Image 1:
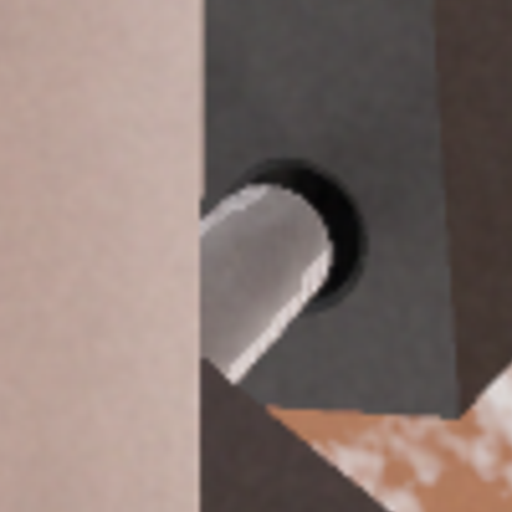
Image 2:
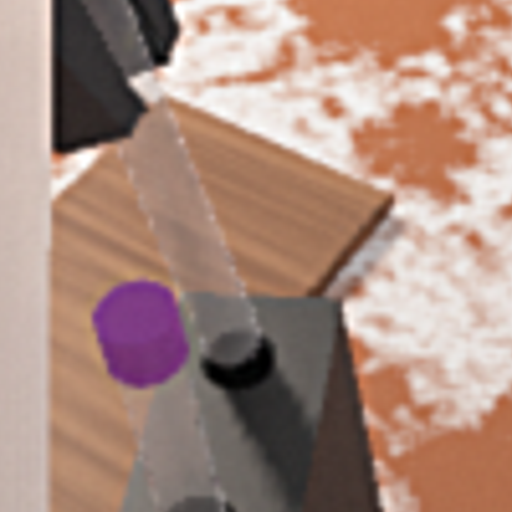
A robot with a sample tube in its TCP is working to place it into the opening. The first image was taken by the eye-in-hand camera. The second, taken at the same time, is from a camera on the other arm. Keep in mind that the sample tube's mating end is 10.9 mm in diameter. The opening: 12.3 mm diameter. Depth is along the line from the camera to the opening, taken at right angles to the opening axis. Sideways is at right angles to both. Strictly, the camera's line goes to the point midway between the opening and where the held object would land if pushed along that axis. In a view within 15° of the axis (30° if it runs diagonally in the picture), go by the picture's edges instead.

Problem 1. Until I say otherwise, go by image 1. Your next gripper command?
Swing the sample tube's back end 5 deg toward the top of the picture and 6 deg further from the camera, pivoting on its tip. Then push it straight in.
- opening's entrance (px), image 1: (291, 237)
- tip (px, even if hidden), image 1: (271, 244)
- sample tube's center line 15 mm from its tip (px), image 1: (219, 295)
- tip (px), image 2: (233, 344)
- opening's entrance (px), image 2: (238, 359)
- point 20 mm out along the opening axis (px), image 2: (219, 282)
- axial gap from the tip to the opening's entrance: 4.7 mm
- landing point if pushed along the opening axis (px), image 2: (237, 361)
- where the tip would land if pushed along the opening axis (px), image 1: (292, 231)
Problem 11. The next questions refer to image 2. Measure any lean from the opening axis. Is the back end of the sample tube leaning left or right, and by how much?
Left, 7°
